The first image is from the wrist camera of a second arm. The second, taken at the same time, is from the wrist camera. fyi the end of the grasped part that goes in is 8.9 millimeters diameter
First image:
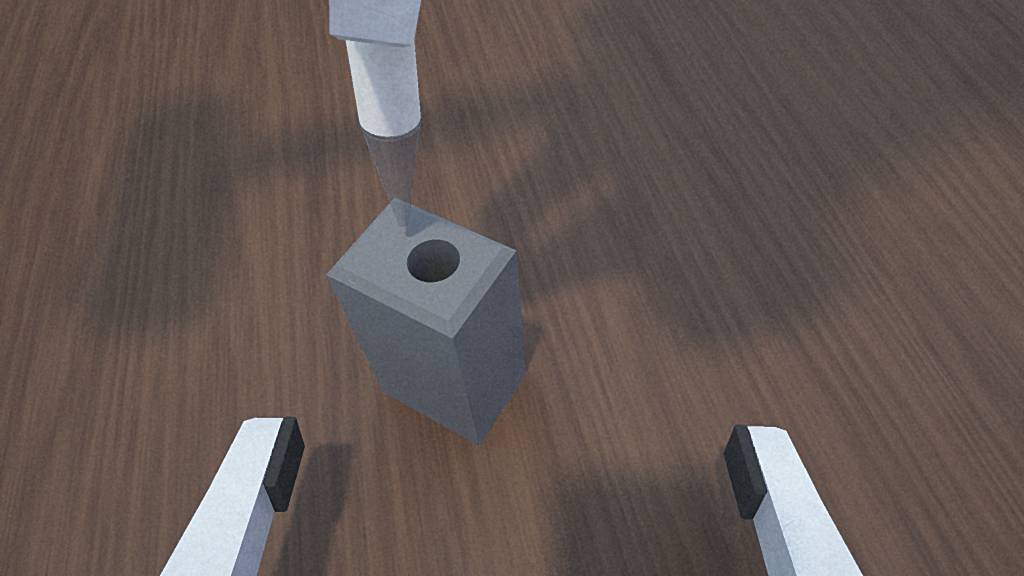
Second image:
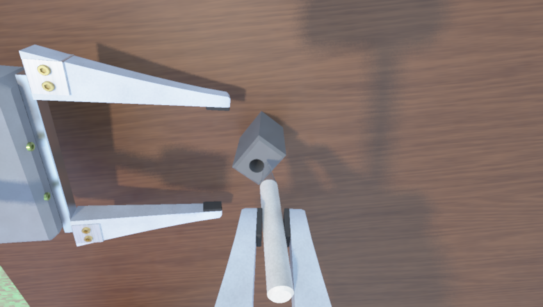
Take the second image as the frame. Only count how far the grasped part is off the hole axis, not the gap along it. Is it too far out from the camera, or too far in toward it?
Too far in toward the camera, 5 mm.

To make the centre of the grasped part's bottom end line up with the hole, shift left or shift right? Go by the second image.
left

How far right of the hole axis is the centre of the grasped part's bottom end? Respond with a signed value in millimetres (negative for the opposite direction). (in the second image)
5

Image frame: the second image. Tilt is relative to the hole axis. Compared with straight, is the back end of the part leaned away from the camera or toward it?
Away from the camera

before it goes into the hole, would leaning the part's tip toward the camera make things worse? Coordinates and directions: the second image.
yes

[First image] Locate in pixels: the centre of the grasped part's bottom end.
x=403, y=223

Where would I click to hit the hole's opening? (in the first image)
x=433, y=260

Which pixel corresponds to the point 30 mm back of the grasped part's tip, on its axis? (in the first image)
x=384, y=70

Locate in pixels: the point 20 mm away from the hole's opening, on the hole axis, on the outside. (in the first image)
x=413, y=180

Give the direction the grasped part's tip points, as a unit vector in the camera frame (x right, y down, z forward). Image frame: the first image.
[-0.04, 0.63, 0.77]

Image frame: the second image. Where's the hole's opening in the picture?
x=256, y=165

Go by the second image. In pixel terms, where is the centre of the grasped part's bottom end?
x=266, y=162

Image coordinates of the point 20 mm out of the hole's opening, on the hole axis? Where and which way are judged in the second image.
x=255, y=183

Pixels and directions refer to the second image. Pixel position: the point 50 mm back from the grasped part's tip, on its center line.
x=273, y=227

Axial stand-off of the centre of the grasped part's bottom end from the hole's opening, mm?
4 mm

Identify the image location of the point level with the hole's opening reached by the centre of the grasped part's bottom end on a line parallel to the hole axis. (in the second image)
x=266, y=159

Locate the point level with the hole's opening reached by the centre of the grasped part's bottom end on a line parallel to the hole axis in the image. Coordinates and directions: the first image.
x=407, y=238

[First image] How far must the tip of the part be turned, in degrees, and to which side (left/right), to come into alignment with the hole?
6 degrees, right

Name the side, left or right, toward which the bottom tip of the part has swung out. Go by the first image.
left
